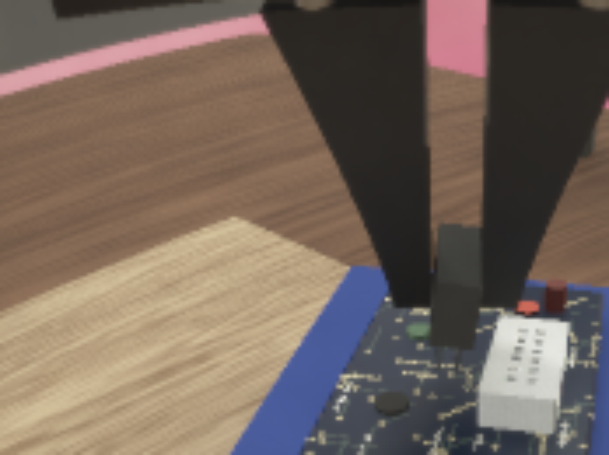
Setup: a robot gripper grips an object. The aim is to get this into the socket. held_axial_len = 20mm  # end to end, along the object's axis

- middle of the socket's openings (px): [526, 354]
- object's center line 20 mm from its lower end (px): [460, 252]
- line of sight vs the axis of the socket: 58 deg
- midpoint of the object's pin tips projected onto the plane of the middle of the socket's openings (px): [447, 348]
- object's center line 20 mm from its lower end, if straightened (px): [447, 247]
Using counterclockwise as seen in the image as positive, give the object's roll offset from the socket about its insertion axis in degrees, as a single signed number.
11
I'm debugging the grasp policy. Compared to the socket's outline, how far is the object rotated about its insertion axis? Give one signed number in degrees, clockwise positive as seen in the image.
-11°
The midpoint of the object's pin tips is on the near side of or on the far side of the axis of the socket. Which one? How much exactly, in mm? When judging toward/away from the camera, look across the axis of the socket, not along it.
far side, 1.7 mm
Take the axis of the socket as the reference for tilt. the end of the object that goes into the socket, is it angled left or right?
left
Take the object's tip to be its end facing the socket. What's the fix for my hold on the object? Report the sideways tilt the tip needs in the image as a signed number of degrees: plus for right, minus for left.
7°
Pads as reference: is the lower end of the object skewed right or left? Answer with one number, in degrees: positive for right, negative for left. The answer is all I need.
-7
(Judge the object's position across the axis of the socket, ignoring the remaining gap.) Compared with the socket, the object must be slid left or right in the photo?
Right
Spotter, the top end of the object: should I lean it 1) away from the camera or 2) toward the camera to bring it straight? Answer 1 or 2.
1
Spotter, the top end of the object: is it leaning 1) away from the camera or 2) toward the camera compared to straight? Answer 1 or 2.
2
